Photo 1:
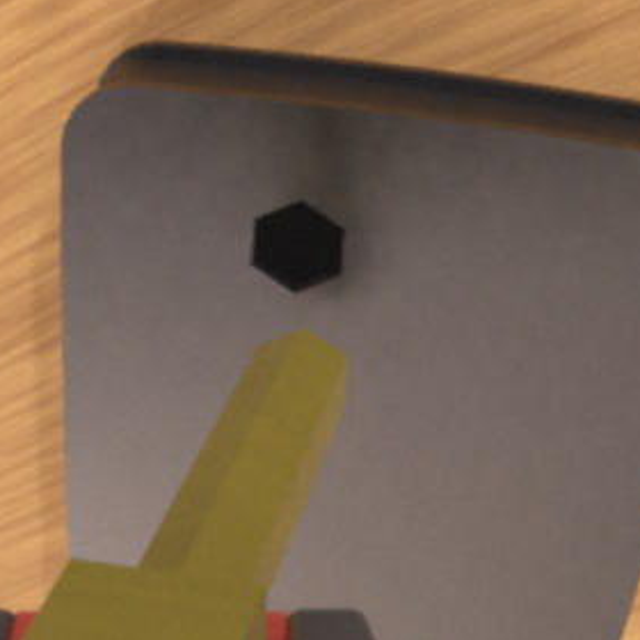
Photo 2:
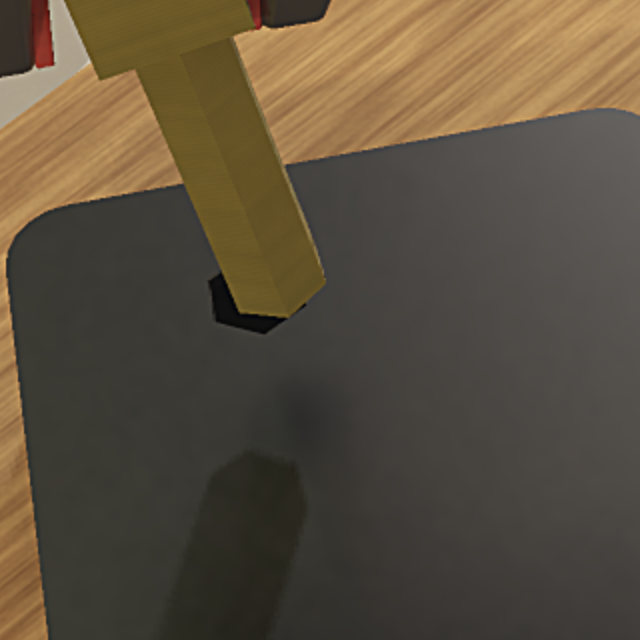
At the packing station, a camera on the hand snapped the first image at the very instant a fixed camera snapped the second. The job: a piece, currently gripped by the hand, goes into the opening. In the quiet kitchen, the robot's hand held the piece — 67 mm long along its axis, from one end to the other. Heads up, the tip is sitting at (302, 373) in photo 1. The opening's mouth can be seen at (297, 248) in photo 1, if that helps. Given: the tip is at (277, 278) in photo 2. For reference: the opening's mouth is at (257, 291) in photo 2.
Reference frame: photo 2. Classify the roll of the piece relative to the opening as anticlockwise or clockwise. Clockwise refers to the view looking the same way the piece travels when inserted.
Anticlockwise
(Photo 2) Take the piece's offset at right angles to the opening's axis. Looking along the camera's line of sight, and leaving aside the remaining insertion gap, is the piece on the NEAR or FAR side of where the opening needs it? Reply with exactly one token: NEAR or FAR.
NEAR
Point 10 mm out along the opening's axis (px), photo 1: (287, 287)
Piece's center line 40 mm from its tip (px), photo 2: (181, 45)
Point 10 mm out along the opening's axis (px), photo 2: (245, 237)
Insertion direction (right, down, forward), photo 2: [0.10, 0.62, 0.78]
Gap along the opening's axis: 13.1 mm
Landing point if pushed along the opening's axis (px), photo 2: (291, 348)
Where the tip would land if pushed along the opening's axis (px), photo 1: (314, 318)
